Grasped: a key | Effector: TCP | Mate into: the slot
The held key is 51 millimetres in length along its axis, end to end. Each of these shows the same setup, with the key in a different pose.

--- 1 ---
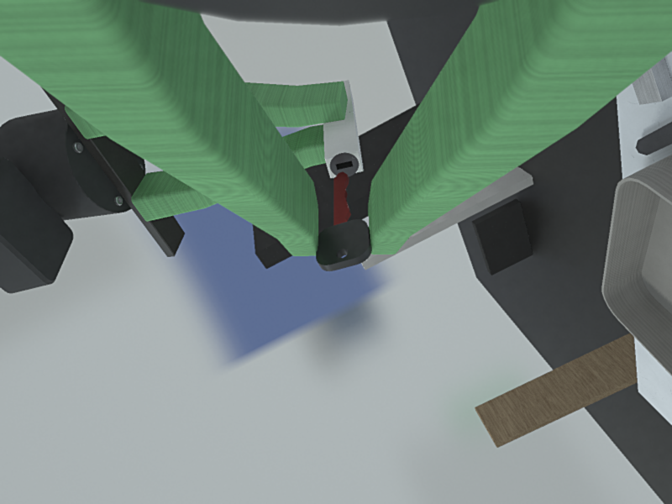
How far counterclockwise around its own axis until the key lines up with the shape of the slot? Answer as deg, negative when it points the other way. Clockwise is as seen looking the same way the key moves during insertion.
-8
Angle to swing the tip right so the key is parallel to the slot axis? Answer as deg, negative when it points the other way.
-2
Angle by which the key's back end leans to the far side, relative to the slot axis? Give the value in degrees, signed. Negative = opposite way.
-1
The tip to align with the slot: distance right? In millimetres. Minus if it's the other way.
+1.4
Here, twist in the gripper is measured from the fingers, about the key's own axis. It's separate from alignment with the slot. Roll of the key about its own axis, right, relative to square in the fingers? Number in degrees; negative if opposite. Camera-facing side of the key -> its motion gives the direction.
-20
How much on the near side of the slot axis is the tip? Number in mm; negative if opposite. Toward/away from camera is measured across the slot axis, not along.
-1.1
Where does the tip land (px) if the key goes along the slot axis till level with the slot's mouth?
[341, 167]
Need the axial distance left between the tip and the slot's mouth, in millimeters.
4.4 mm

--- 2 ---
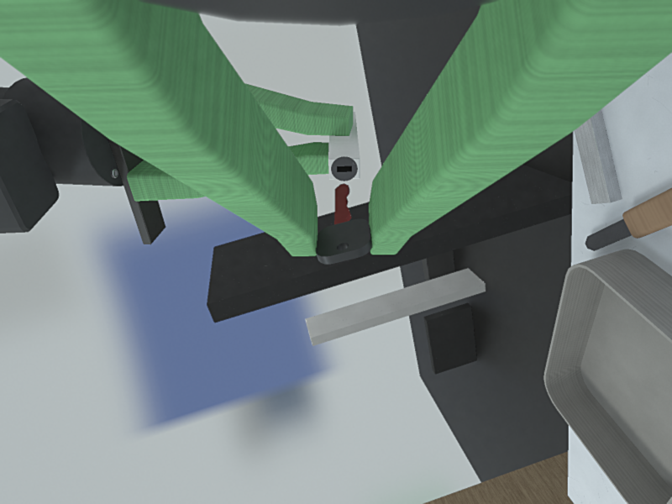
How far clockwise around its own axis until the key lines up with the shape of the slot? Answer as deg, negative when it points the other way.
+15
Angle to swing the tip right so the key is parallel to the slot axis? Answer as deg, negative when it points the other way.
0
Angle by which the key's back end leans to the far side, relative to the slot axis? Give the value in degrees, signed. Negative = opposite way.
-1
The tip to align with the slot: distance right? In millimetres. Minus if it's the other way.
+0.9
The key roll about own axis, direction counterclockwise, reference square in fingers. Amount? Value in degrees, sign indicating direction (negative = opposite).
+15
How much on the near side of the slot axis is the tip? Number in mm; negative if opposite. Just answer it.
+1.2
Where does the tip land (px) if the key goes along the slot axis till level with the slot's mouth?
[342, 166]
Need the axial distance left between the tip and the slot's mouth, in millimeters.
19.2 mm

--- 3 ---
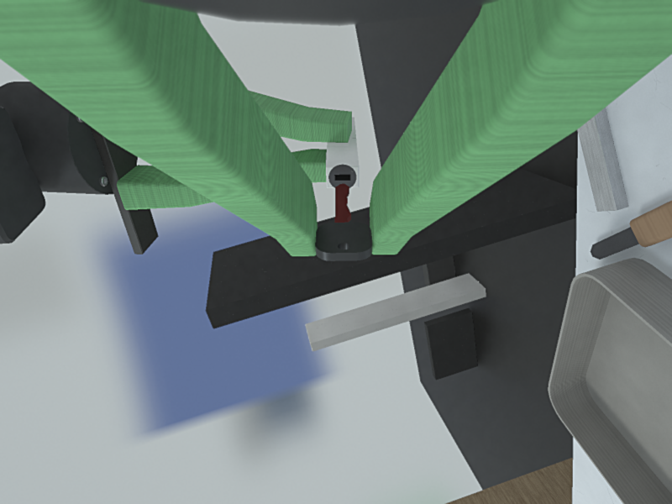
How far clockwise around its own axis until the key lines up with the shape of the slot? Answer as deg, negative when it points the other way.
0
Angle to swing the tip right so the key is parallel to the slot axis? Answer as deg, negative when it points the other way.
0
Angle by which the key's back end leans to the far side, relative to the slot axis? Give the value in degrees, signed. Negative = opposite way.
0
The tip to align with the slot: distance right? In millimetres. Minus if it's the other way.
0.0
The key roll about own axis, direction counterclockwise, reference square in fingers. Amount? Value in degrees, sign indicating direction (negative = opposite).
0
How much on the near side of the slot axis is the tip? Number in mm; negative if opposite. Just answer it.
0.0
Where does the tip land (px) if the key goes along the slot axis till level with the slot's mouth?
[342, 177]
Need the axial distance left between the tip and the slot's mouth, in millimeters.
8.2 mm

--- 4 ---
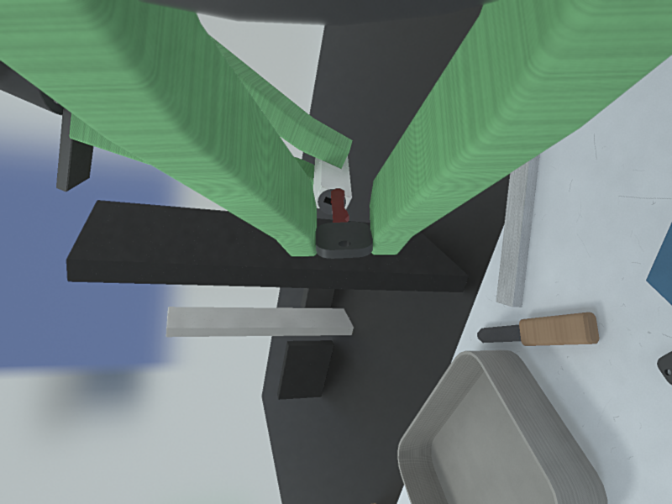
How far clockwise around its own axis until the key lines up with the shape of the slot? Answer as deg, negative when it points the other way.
+25
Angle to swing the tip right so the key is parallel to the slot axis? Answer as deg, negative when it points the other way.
+2
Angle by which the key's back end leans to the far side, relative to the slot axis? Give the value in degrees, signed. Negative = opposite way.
-2
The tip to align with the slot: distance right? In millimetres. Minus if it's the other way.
-2.7
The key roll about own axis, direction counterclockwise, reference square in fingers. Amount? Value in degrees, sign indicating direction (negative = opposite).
0
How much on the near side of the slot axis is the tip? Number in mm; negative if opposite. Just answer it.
+5.4
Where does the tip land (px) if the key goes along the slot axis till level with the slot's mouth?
[337, 190]
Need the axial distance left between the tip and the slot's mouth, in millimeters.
0.2 mm

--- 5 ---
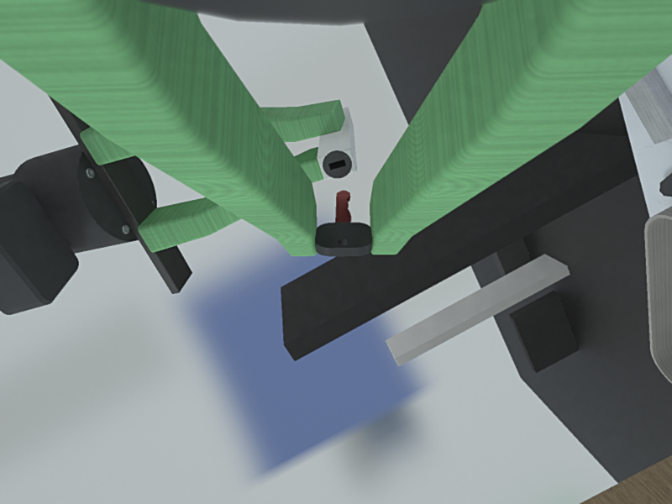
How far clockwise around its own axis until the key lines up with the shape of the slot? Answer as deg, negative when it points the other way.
-15
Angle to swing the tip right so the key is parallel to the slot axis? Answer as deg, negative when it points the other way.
0
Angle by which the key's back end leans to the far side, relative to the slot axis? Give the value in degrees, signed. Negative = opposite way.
-3
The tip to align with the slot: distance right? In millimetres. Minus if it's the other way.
-2.6
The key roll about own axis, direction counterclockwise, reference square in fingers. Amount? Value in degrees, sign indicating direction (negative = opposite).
0
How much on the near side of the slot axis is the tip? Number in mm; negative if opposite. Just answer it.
-11.5
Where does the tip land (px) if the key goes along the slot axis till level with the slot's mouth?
[343, 190]
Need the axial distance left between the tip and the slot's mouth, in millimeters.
2.0 mm

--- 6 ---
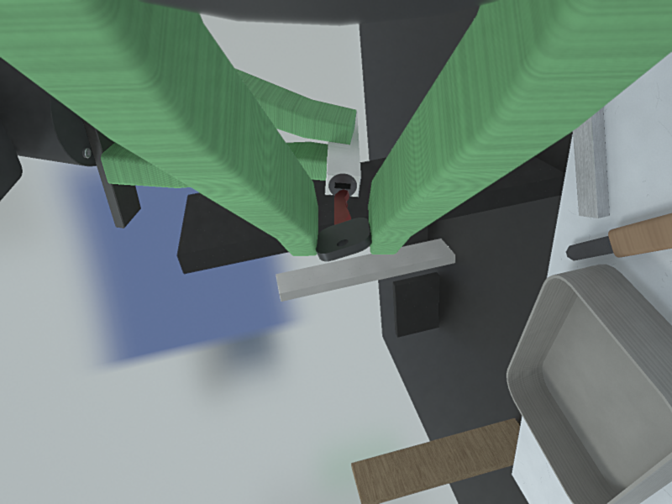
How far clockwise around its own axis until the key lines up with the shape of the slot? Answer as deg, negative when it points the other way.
+25
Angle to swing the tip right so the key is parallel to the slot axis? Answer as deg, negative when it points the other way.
+1
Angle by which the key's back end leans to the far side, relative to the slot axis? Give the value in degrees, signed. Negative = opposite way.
-11
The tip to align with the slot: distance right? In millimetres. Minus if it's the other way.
+0.2
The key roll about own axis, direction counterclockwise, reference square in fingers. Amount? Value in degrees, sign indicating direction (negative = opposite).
+18
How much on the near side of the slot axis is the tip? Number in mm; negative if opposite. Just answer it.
-1.6
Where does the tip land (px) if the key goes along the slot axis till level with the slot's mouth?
[342, 189]
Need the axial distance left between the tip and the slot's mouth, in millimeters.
2.2 mm

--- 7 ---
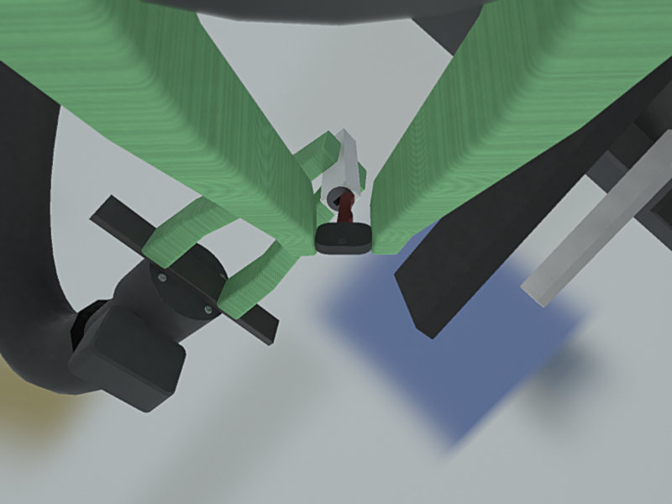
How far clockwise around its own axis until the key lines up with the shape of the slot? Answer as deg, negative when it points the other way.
-41
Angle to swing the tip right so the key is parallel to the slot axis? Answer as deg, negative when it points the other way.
-3
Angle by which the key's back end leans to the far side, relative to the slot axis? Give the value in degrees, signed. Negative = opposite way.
-7
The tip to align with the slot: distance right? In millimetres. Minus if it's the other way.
-3.2
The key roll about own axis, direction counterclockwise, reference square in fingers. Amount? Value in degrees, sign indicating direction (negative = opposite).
0
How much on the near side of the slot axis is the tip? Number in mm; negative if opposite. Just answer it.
+2.5
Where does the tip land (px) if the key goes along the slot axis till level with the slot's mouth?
[348, 193]
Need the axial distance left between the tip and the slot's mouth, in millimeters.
0.9 mm

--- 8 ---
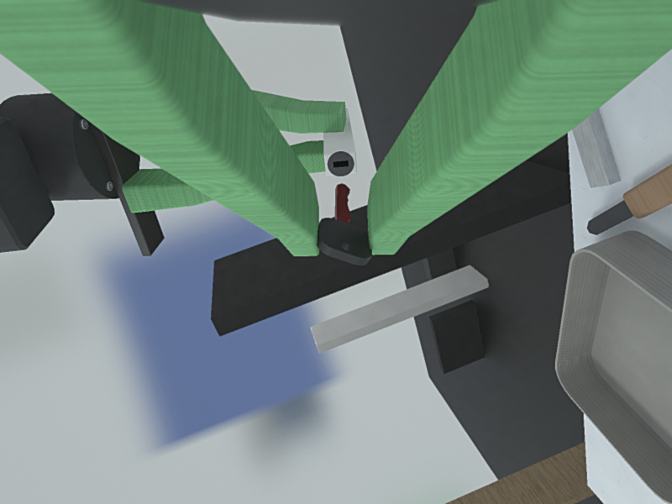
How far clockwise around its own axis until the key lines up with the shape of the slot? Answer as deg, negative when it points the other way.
-27
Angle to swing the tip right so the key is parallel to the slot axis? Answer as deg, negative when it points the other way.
-2
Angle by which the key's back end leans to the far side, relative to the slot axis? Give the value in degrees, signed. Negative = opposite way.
0
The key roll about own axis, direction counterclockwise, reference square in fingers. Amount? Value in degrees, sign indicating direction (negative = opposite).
-23
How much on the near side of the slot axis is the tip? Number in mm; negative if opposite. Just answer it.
-1.9
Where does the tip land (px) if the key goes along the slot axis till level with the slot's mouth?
[341, 168]
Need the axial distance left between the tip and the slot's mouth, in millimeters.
18.3 mm
